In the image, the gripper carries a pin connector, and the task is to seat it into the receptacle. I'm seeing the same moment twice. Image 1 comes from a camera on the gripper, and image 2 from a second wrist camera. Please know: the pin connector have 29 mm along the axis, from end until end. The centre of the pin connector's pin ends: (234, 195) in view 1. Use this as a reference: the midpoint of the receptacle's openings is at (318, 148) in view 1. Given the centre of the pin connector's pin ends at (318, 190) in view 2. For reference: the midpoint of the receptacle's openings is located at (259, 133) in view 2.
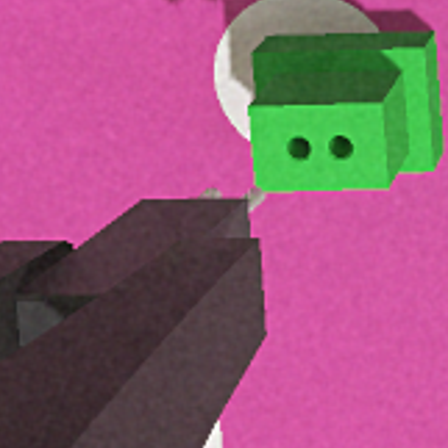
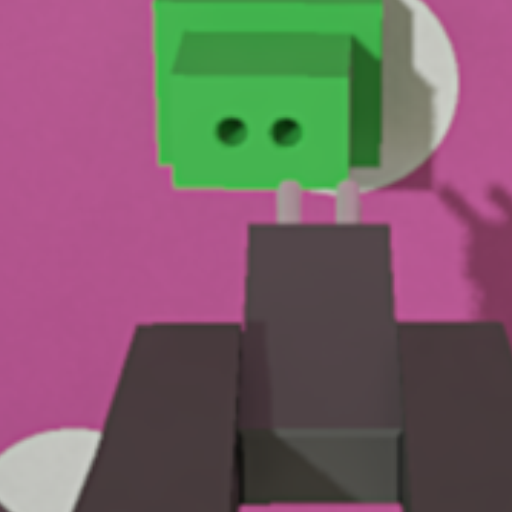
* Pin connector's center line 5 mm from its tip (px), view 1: (212, 214)
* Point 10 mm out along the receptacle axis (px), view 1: (287, 192)
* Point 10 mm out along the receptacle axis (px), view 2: (248, 193)
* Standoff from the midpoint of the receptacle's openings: 9.8 mm
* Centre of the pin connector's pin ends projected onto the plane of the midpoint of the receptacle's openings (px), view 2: (325, 131)
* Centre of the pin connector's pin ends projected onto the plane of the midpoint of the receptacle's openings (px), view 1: (268, 151)
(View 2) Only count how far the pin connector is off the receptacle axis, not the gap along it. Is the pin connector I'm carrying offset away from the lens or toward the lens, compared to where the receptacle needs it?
It's offset toward the lens.
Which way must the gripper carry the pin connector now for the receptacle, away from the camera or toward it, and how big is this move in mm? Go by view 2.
Away from the camera, 0.8 mm.
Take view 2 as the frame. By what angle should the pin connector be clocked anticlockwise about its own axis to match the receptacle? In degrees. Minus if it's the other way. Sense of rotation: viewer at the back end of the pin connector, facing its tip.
0
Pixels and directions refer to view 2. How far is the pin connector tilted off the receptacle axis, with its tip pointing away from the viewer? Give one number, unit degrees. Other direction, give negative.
-5
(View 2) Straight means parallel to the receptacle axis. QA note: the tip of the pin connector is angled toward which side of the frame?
Left
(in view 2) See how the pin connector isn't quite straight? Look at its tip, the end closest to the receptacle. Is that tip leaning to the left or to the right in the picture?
Left
